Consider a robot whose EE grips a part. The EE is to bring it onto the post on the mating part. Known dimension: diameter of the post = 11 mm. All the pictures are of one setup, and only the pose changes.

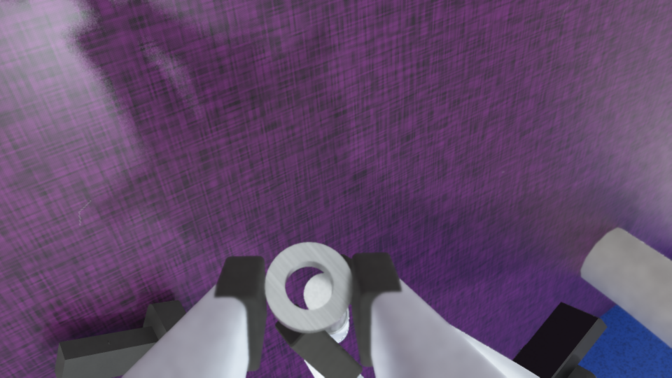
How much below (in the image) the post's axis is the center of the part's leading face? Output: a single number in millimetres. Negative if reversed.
0
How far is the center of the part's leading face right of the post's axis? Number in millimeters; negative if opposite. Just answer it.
-4
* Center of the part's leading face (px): (308, 289)

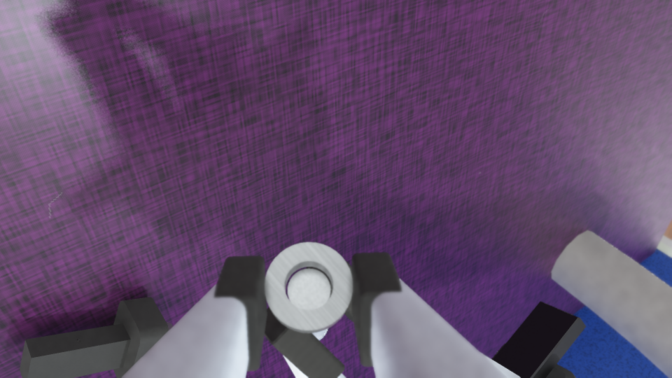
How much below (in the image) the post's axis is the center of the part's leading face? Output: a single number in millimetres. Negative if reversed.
0
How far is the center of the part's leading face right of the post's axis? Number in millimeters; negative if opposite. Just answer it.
0
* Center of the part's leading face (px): (309, 289)

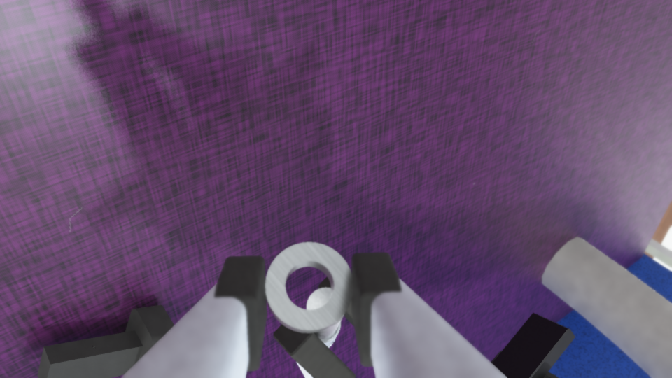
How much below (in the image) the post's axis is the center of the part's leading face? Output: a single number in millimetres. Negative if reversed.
-2
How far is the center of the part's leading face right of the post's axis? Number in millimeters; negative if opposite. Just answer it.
-5
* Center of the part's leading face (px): (308, 289)
